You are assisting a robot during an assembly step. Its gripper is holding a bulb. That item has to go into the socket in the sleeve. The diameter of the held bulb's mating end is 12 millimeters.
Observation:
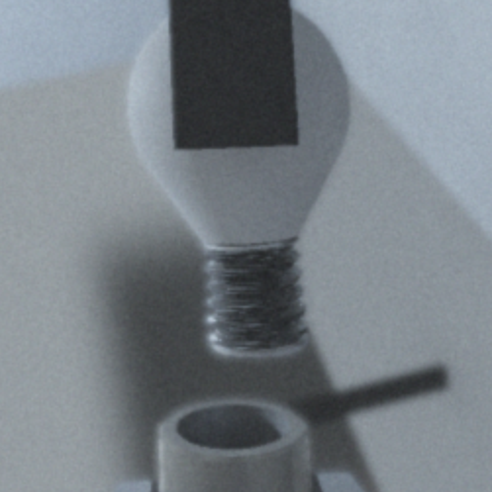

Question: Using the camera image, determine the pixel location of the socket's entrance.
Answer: (232, 425)
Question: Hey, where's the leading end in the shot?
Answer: (260, 344)
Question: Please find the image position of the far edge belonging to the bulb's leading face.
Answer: (258, 330)
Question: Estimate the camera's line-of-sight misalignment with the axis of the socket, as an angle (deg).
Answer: 70
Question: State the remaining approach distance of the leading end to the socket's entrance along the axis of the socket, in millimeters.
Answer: 8 mm
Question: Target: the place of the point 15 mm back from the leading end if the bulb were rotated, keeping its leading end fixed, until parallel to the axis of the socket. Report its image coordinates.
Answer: (252, 209)
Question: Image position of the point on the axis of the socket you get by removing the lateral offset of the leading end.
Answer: (228, 348)
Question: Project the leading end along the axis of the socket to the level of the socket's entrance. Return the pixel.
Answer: (264, 419)
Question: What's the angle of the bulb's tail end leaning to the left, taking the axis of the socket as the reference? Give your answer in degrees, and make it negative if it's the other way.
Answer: +2
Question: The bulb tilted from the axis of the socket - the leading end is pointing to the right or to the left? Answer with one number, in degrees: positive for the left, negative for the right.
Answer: -2
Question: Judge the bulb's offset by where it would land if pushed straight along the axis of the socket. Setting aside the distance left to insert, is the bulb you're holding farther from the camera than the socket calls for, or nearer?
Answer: Farther
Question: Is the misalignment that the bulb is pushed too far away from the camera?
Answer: Yes
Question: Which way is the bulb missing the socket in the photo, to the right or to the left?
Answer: It's missing it to the right.
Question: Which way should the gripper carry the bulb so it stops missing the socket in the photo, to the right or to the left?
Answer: It should carry it to the left.
